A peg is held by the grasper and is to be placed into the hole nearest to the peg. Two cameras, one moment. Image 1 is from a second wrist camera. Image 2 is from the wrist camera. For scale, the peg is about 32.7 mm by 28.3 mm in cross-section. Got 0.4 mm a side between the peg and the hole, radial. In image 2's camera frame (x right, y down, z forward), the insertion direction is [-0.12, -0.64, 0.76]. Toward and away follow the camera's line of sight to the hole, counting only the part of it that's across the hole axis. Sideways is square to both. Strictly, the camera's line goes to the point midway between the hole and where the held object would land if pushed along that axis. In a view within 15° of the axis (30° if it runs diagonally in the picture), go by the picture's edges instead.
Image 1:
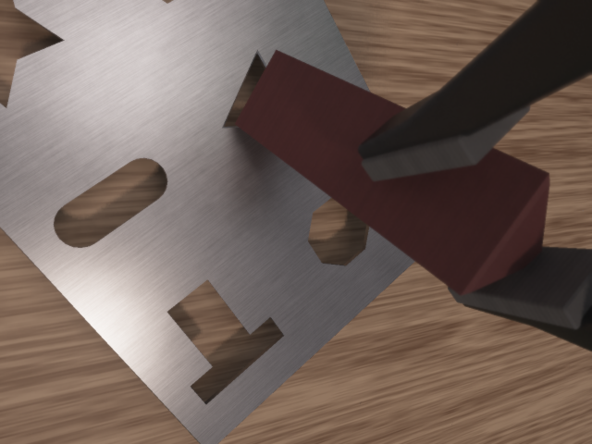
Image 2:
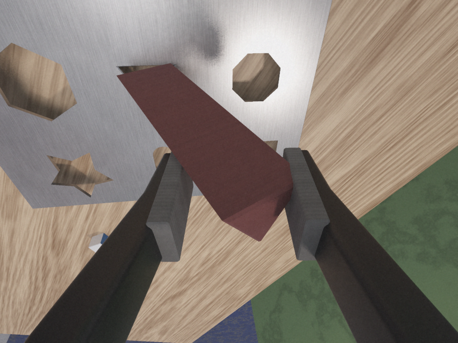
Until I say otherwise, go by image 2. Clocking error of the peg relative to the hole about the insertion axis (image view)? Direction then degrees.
CCW 2 deg
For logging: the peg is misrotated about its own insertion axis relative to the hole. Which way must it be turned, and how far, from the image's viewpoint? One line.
clockwise 2 degrees
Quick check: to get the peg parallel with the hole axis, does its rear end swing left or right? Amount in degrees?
25° left
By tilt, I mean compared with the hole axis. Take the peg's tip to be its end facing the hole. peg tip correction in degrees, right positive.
25
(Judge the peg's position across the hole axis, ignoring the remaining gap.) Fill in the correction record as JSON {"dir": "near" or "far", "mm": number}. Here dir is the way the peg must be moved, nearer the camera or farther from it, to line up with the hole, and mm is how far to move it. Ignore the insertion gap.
{"dir": "far", "mm": 1}
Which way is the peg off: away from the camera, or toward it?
toward
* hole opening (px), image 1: x=261, y=101
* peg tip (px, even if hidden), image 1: x=270, y=97
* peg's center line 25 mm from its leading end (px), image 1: x=304, y=117
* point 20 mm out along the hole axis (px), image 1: x=280, y=94
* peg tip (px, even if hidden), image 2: x=147, y=83
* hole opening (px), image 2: x=149, y=82
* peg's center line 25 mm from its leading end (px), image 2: x=163, y=101
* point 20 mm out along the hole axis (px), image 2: x=145, y=94
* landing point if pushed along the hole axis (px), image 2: x=149, y=79
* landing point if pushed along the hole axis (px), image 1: x=264, y=99
